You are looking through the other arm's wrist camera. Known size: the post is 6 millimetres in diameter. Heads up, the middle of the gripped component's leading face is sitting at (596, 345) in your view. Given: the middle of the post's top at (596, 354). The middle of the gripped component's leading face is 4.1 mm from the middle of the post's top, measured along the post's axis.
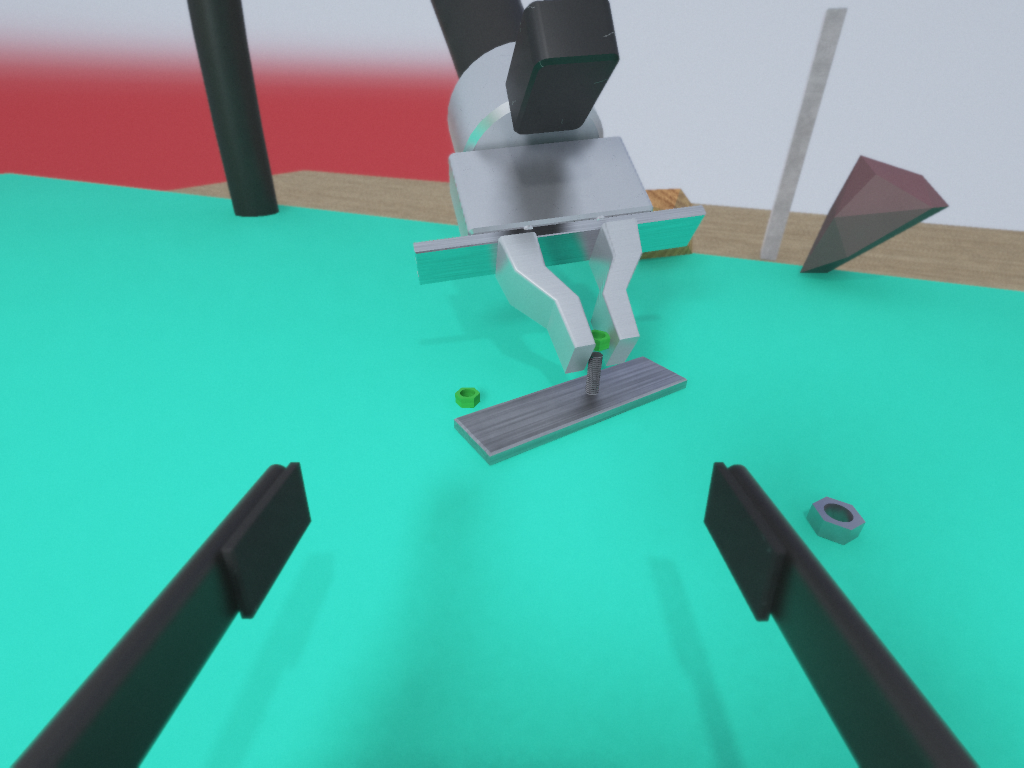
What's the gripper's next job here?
It's lined up and straight, so slide it straight on.
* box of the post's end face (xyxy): [589, 351, 602, 357]
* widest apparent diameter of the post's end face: 14 px
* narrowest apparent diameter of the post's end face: 6 px
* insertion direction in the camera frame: [-0.02, 0.87, 0.50]
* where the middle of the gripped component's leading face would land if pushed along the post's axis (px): (595, 354)
